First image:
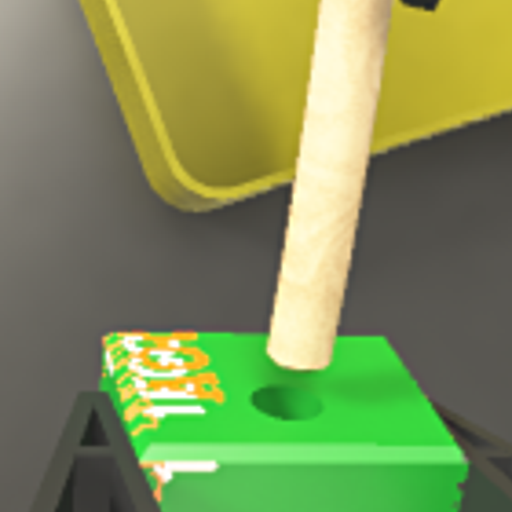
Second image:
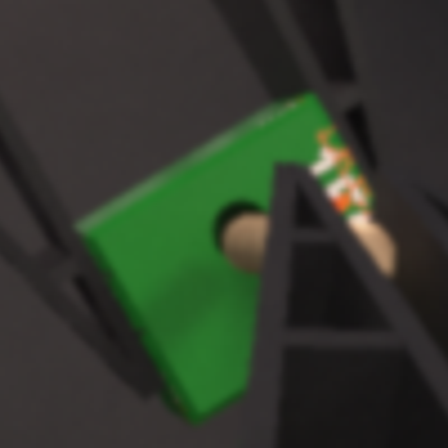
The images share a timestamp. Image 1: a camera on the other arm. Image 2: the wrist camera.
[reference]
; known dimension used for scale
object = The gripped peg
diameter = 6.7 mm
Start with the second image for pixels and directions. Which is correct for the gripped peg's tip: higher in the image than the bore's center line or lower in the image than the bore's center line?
lower
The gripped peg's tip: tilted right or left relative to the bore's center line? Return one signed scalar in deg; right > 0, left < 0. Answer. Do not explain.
2
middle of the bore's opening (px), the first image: (286, 402)
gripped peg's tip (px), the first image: (298, 360)
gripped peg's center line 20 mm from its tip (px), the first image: (330, 178)
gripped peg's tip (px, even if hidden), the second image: (249, 244)
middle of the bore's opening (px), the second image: (242, 231)
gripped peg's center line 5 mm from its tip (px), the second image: (257, 245)
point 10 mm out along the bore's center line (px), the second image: (261, 232)
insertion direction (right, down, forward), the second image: [-0.05, -0.06, 1.00]
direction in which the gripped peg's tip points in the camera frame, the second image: [-0.01, -0.07, 1.00]
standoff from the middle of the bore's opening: 4.4 mm
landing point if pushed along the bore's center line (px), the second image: (241, 243)
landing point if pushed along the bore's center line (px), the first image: (292, 397)
